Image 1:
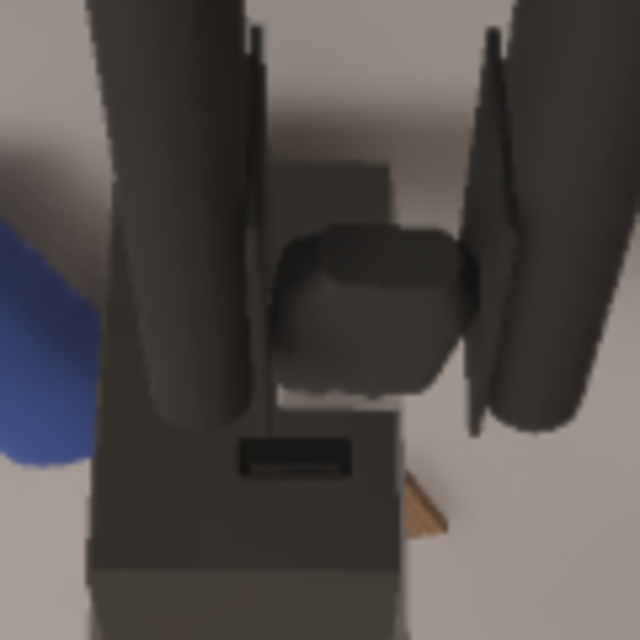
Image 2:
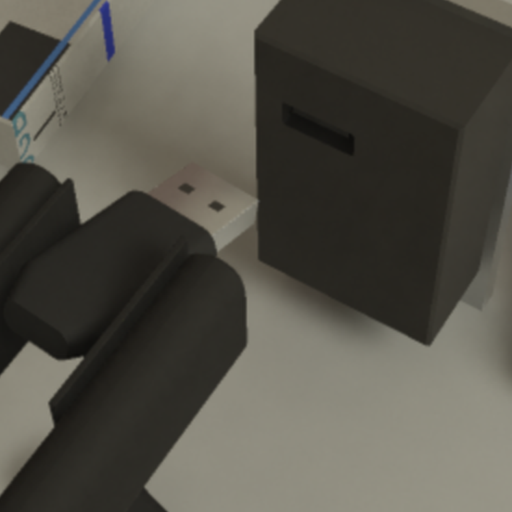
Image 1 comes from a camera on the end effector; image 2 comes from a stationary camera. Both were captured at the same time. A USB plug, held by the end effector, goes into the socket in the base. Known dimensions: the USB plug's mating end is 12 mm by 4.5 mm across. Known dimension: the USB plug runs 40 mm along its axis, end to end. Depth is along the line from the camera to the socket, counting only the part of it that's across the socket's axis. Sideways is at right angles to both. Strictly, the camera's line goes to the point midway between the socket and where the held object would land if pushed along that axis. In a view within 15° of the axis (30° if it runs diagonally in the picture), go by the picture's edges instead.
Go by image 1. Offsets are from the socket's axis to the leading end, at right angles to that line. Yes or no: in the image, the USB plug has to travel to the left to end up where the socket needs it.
Yes

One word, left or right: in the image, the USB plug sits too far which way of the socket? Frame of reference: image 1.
right

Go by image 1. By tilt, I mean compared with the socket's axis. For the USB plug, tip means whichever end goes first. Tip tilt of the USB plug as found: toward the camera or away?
As found, the tip is tilted 17° away from the camera.

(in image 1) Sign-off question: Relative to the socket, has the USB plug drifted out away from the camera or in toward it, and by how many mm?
In toward the camera, 2.6 mm

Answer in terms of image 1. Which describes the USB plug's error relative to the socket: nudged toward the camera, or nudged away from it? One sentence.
It's nudged toward the camera.

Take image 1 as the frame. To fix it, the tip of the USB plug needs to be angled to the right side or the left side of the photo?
It needs to be angled to the right side.

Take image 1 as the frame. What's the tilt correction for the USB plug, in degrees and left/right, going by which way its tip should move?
5° right

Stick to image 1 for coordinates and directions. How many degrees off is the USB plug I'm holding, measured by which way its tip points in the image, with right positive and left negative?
-5°
